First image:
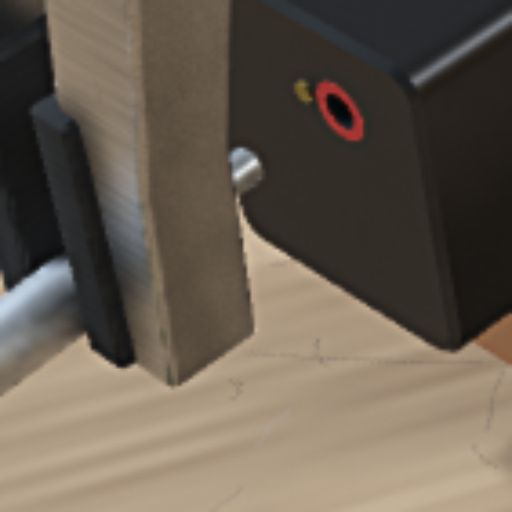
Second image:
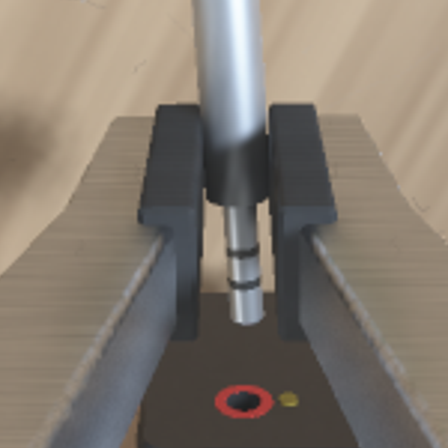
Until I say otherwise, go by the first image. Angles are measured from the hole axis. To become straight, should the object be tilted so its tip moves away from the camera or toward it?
It should be tilted so its tip moves toward the camera.
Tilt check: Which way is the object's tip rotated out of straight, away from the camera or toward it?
The tip is rotated 1.8° away from the camera.
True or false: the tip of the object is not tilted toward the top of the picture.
False
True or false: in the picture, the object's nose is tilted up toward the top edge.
True
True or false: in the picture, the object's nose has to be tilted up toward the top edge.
False
